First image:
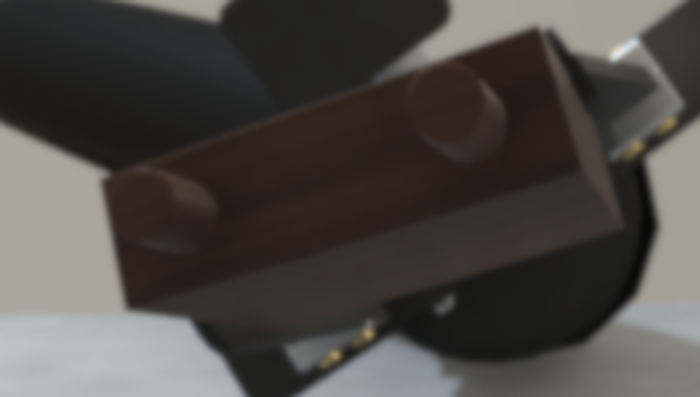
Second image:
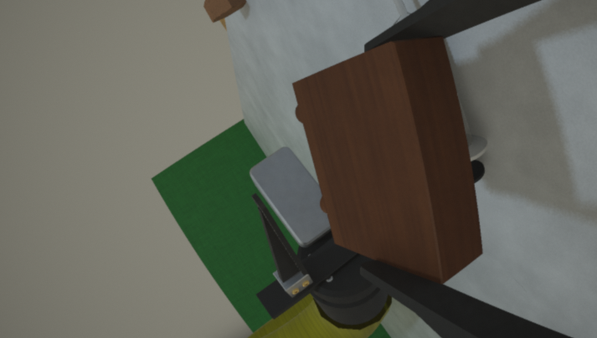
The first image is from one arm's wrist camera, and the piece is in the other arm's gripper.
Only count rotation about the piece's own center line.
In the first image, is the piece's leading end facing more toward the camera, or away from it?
toward
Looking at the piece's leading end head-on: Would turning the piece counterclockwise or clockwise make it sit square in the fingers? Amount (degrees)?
18 deg counterclockwise
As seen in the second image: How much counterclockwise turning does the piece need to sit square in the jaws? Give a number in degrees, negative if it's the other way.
-18
